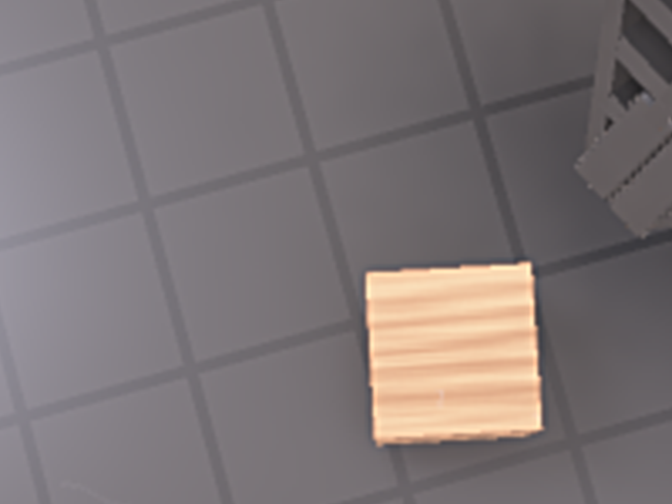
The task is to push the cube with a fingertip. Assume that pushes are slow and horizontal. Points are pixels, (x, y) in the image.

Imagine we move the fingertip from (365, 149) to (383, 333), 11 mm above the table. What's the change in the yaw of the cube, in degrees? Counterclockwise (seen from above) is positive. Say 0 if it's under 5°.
20
